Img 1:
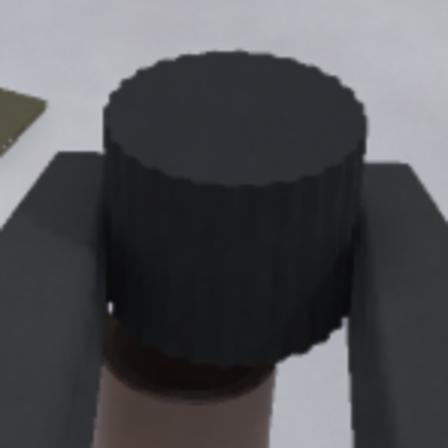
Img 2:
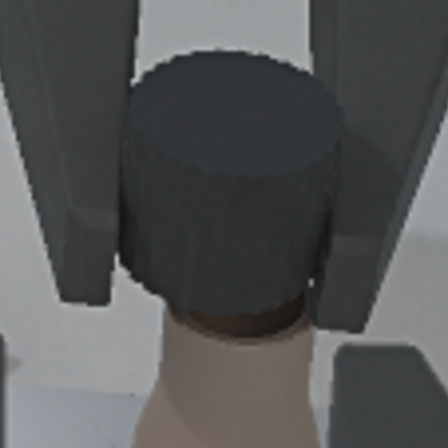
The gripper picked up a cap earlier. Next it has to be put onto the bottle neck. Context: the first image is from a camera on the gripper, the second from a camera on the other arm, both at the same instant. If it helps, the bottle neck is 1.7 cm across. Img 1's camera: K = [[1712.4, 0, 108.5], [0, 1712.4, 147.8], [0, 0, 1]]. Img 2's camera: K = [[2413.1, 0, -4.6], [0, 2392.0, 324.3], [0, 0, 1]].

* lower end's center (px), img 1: (228, 288)
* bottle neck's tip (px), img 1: (187, 341)
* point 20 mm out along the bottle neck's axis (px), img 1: (201, 162)
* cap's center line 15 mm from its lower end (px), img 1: (233, 148)
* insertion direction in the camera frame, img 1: [-0.03, 0.84, 0.54]
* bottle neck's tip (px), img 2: (242, 297)
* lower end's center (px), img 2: (216, 247)
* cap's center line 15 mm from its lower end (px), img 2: (233, 137)
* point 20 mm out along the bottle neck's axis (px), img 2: (257, 151)
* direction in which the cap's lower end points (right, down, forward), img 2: [-0.06, 0.75, 0.66]
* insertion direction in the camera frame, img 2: [-0.01, 0.76, 0.65]
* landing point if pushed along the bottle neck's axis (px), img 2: (212, 294)
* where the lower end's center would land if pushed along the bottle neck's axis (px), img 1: (223, 344)
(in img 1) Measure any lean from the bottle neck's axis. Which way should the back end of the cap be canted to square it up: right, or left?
It should be canted right.
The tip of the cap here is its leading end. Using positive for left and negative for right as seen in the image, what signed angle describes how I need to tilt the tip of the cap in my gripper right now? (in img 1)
3°
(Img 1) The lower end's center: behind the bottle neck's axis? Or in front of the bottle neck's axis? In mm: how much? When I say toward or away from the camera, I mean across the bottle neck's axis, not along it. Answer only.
0.0 mm
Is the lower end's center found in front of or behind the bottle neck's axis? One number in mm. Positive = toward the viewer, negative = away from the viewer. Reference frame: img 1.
0.0
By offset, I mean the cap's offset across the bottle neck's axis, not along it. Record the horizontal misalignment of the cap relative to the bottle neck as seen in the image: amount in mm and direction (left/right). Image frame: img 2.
3.3 mm left
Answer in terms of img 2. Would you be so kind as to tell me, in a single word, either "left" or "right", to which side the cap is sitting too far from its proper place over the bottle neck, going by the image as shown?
left
